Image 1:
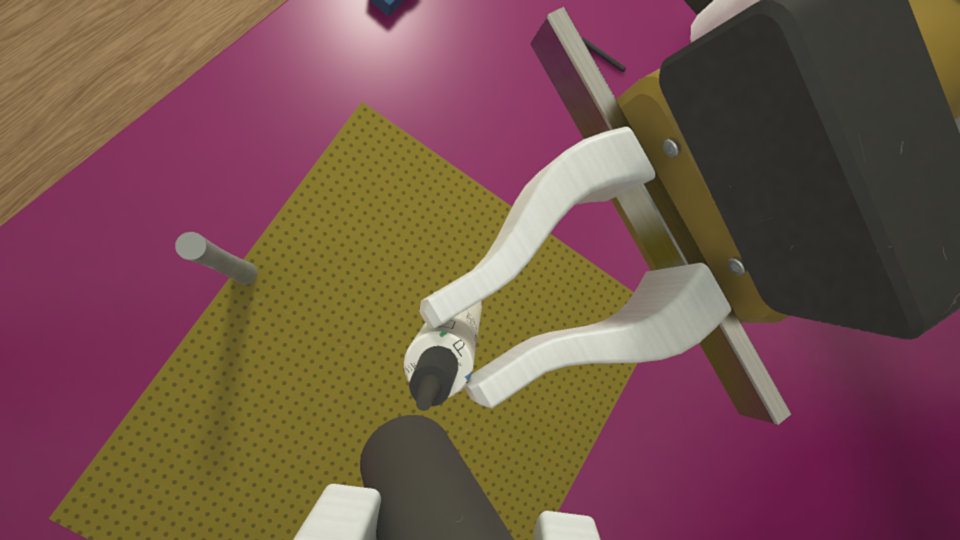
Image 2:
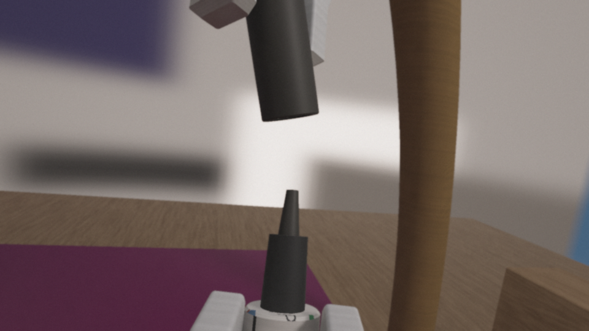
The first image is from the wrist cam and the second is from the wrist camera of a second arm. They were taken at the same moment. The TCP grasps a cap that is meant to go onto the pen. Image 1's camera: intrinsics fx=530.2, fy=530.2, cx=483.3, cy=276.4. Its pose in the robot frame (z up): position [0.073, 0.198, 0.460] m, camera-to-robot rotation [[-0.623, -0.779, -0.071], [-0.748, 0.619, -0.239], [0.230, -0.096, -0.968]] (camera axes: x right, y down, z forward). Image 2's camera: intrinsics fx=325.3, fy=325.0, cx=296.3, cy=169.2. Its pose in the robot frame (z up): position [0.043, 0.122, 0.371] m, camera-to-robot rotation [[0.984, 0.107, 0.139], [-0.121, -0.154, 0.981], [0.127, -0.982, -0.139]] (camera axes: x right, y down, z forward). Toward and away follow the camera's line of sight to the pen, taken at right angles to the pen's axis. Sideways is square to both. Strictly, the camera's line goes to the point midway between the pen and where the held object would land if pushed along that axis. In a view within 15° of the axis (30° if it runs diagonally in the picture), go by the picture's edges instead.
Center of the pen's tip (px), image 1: (423, 403)
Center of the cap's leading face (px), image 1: (406, 458)
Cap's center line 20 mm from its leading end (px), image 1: (438, 532)

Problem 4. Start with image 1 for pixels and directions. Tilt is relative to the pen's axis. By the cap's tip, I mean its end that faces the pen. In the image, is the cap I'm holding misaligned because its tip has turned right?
No

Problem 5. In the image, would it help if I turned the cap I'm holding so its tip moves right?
Yes
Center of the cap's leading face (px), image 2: (290, 118)
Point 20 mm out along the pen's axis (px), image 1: (406, 447)
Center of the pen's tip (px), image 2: (292, 190)
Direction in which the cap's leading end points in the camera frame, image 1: [-0.34, -0.15, 0.93]
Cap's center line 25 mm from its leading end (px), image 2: (276, 16)
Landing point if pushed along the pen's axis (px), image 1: (422, 415)

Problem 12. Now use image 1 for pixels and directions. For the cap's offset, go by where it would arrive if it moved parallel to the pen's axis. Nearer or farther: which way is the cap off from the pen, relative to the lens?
Farther

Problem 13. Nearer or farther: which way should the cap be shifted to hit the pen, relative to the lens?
Nearer
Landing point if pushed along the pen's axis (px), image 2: (284, 190)
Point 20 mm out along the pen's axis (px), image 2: (299, 111)
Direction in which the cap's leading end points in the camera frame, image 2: [0.14, 0.98, 0.11]
